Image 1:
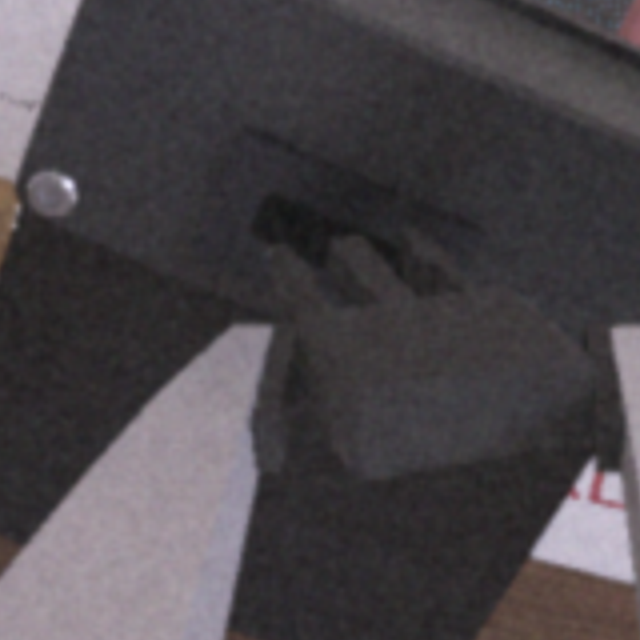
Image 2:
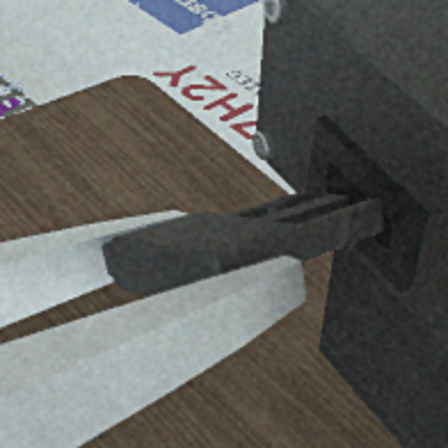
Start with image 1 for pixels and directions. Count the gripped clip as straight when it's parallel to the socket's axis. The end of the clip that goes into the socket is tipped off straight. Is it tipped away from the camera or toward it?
away
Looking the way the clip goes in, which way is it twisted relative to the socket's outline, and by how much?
Counterclockwise, 25°
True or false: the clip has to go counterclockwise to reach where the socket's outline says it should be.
False.
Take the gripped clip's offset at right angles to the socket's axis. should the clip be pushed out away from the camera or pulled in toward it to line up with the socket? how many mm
pushed out away from the camera, 1 mm
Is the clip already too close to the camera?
Yes
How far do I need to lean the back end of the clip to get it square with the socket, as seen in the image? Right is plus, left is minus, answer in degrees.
-17°
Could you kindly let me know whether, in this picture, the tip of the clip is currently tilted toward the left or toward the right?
The tip is tilted toward the left.
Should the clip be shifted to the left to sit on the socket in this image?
Yes
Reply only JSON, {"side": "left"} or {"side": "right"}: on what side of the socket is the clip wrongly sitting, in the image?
{"side": "right"}
